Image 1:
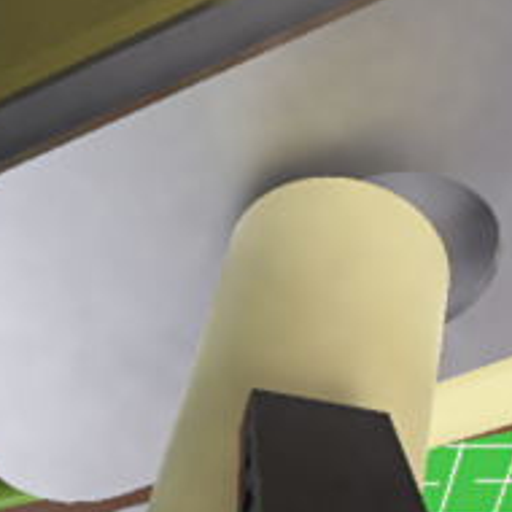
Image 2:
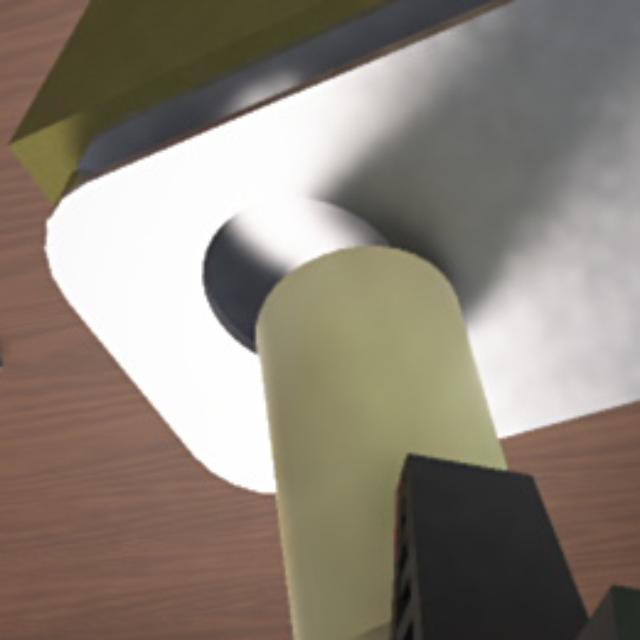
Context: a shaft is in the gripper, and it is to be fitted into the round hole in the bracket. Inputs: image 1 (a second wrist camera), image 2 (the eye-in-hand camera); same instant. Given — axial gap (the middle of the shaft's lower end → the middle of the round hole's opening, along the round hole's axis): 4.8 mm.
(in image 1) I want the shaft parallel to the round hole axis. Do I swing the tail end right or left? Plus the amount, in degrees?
Right, 13.2°
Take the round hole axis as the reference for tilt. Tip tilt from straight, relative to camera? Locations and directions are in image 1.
5.6° away from the camera.
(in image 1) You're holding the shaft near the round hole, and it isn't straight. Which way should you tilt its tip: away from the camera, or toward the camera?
toward
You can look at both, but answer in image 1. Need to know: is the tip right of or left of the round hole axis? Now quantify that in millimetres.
Left, 7.3 mm
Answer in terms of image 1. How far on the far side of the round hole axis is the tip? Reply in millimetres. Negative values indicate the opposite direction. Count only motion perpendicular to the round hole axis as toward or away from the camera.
-4.4
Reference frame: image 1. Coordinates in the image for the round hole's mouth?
(392, 262)
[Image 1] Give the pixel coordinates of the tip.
(337, 273)
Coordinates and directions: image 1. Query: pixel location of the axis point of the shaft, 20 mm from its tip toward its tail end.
(313, 380)
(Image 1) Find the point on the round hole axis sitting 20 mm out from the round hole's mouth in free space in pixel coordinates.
(414, 372)
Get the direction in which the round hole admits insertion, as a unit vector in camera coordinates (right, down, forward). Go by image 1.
[-0.07, -0.81, 0.59]
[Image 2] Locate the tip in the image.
(359, 332)
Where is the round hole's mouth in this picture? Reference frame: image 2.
(305, 291)
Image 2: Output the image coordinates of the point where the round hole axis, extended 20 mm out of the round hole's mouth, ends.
(283, 387)
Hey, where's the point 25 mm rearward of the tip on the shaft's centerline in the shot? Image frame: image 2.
(387, 465)
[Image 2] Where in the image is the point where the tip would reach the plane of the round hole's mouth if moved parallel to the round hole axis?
(363, 311)
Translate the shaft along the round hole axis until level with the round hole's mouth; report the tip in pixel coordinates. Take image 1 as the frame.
(333, 248)
